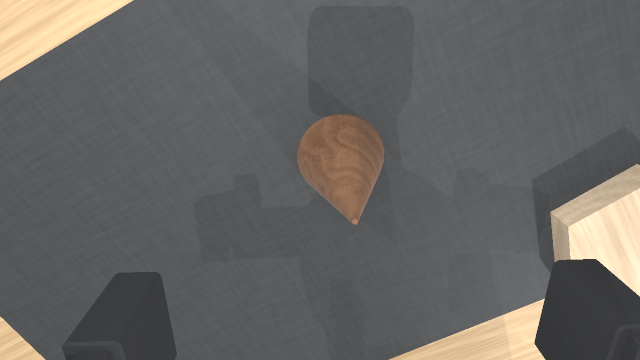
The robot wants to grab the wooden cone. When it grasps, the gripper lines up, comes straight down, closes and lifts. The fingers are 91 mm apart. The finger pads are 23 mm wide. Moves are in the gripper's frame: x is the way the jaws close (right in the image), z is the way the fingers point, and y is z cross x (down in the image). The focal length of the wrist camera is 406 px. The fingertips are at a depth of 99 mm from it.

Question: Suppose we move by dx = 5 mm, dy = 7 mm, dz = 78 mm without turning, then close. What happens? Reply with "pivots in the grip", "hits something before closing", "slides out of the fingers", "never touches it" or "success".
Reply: success

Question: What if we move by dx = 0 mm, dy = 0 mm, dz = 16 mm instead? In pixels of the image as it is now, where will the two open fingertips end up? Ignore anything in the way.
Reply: (188, 276) and (512, 267)

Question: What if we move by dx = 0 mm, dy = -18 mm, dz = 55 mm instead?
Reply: (211, 167) and (469, 161)

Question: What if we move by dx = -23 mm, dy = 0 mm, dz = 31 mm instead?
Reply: (129, 248) and (418, 240)

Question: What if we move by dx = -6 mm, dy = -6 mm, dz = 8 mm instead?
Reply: (150, 275) and (506, 265)

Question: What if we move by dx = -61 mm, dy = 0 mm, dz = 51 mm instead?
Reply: (43, 221) and (298, 214)

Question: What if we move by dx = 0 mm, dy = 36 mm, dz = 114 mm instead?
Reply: (248, 222) and (417, 218)

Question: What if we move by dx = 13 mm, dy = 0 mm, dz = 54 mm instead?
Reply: (253, 211) and (500, 205)
